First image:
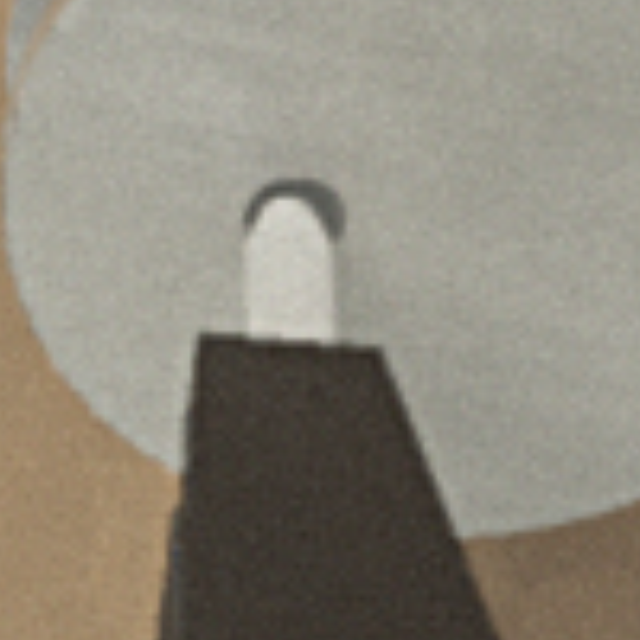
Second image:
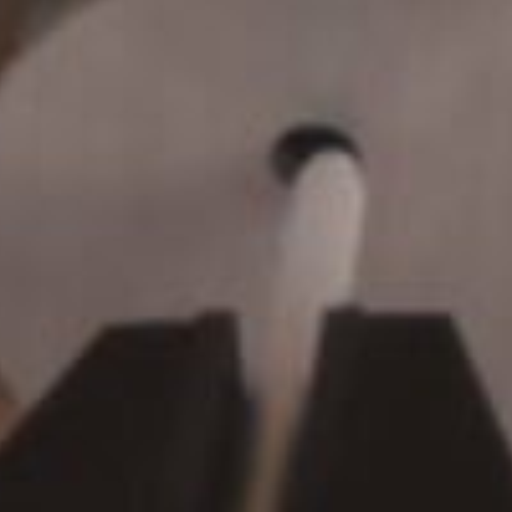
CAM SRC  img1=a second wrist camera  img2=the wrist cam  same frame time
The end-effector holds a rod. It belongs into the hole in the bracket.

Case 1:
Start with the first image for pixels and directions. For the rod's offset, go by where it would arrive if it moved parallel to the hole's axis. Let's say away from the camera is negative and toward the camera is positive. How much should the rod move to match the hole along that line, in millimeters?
-1.6 mm

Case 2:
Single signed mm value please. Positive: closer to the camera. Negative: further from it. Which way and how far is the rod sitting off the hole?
1.6
